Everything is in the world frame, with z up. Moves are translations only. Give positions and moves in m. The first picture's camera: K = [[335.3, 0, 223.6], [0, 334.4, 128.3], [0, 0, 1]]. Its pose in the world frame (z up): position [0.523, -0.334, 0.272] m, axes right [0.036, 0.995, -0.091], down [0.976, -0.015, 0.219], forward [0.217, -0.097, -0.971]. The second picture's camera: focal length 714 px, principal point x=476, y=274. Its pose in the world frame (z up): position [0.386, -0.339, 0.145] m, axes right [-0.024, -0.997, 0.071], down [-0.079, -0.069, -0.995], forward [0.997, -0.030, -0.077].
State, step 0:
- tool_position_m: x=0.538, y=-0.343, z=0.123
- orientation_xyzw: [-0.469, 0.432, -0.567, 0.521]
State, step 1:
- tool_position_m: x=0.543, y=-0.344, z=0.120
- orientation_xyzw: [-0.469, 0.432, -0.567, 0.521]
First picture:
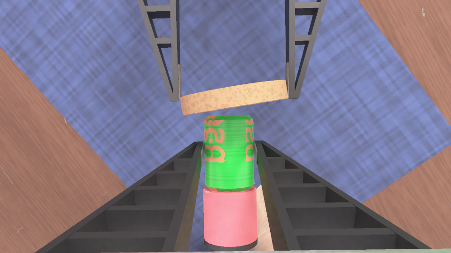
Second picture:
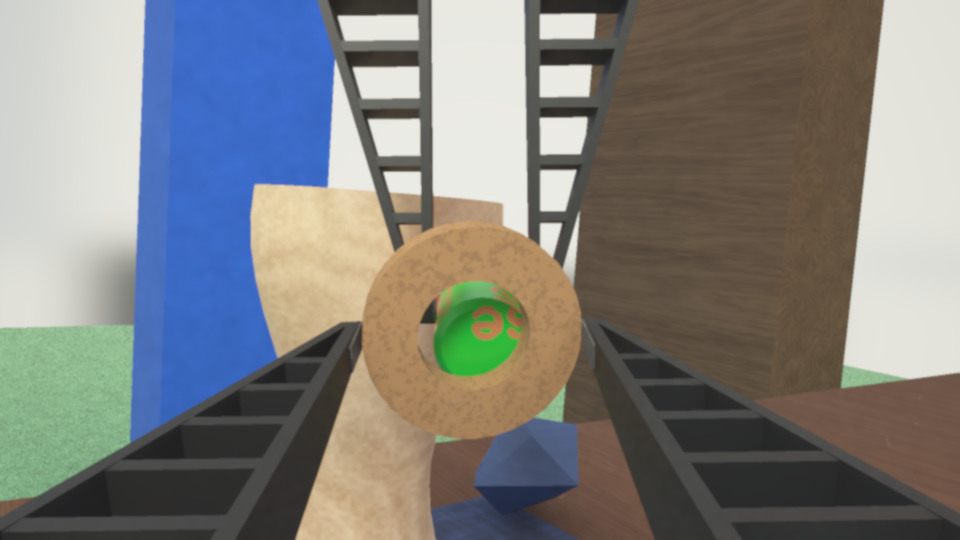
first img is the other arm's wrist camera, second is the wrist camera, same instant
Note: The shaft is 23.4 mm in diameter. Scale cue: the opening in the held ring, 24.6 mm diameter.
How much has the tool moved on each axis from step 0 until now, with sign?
x=0.005, y=-0.001, z=-0.003
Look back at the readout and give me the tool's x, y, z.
x=0.543, y=-0.344, z=0.120
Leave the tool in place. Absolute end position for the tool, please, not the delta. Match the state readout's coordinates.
x=0.543, y=-0.344, z=0.120
